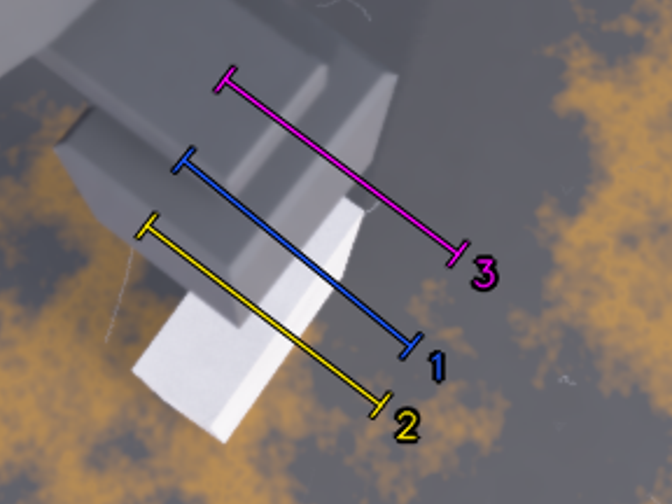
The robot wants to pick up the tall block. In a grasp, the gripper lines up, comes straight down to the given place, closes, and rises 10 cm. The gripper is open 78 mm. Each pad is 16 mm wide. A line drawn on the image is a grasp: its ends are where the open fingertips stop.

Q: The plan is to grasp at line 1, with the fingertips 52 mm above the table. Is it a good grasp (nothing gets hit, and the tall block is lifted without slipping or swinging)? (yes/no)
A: yes
